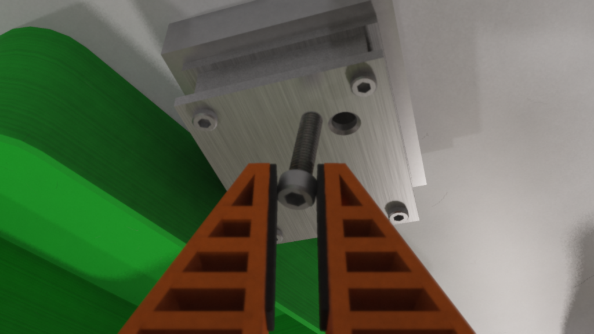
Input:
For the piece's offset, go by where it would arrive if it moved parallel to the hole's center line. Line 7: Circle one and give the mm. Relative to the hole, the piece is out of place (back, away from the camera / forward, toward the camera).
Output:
Forward, toward the camera, 8.7 mm

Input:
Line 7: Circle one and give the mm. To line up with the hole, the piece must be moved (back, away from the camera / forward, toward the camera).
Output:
Back, away from the camera, 8.7 mm

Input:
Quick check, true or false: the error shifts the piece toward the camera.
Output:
True

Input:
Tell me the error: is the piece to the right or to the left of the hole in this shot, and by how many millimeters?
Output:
To the left, 7.3 millimeters

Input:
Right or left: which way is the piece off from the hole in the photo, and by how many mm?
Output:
Left, 7.3 mm

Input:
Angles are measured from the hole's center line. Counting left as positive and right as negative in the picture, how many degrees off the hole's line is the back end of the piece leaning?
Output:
9°
